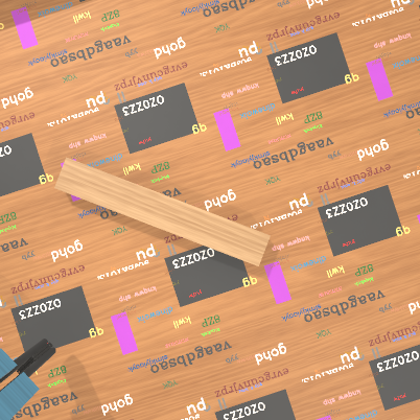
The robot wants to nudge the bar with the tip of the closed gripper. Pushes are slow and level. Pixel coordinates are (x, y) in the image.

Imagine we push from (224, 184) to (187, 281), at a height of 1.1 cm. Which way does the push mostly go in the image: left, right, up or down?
down

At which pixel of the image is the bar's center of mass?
(163, 212)

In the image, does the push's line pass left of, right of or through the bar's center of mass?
Right of it

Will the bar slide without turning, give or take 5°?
No
